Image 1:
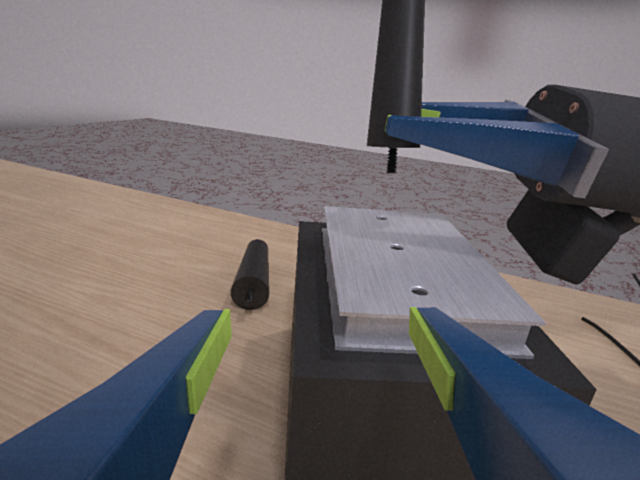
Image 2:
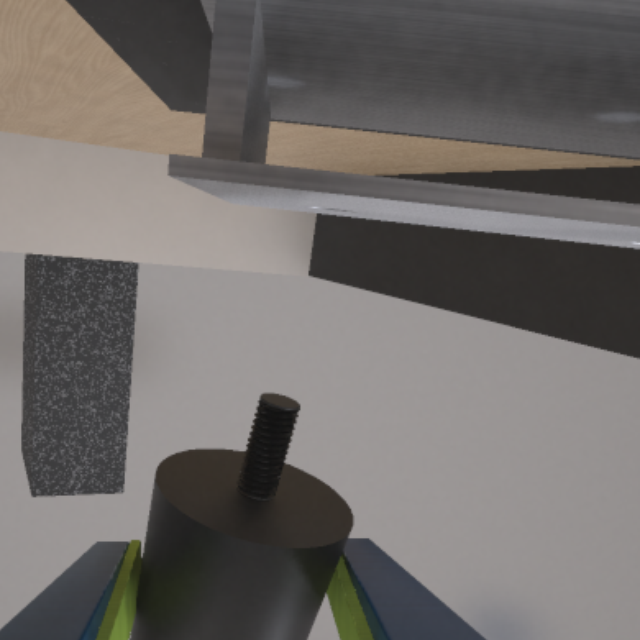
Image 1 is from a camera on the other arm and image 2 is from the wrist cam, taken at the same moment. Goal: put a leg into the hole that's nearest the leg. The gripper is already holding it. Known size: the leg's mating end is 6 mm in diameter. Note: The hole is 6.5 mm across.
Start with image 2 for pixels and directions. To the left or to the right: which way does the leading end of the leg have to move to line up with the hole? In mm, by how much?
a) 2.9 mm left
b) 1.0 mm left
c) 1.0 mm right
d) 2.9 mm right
d
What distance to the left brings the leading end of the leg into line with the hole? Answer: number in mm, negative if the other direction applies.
-2.9
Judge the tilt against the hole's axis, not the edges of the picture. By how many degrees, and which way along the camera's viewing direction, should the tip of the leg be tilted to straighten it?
3° away from the camera
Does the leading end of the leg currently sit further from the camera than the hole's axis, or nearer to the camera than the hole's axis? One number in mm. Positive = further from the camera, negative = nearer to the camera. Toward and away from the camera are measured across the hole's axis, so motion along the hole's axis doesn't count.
-2.5
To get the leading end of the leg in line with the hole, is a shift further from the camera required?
Yes
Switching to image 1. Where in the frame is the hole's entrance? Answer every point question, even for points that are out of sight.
[381, 217]
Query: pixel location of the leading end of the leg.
[391, 173]
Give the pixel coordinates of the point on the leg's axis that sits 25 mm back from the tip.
[394, 126]
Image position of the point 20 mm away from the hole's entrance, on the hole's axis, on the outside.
[386, 183]
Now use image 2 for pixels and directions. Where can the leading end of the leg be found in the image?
[280, 400]
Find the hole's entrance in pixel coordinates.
[328, 209]
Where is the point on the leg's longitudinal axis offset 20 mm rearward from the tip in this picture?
[246, 526]
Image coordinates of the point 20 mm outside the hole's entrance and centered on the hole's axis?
[307, 360]
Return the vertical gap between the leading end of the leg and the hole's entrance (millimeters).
25.5
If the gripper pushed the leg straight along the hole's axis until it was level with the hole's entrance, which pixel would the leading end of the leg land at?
[305, 206]
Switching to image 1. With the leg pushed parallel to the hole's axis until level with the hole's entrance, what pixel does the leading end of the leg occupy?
[384, 216]
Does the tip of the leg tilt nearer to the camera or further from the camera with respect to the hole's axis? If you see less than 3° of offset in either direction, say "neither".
Nearer
